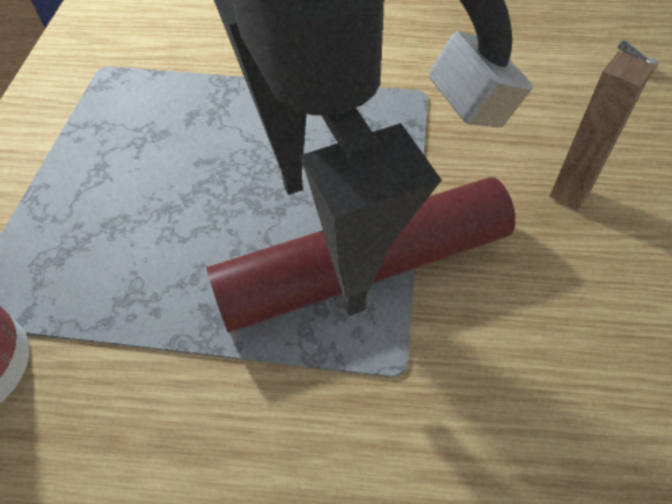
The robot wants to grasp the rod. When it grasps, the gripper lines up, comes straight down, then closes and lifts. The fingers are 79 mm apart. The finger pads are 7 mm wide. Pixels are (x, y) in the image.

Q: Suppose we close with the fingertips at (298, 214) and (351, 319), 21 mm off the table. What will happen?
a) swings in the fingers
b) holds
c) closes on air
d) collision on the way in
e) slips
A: b
